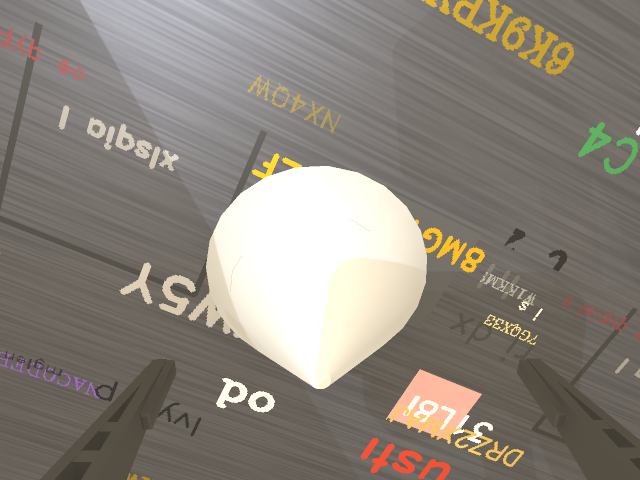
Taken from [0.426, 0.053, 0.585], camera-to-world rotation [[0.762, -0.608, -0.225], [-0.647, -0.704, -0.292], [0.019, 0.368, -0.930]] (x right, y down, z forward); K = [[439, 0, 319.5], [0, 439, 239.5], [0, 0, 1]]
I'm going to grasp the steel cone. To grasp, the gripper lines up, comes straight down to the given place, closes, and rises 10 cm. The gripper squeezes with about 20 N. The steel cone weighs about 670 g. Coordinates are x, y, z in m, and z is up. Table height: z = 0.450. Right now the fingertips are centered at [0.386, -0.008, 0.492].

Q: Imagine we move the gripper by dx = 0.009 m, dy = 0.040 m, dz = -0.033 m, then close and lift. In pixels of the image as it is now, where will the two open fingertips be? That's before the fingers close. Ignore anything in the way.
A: [125, 193] and [423, 196]

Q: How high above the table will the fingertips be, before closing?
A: 0.010 m

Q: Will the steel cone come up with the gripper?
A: No.

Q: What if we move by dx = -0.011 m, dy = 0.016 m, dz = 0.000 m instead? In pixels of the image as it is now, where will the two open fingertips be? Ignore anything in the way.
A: [99, 352] and [447, 351]

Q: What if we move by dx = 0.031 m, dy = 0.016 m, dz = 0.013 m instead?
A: [205, 272] and [633, 273]
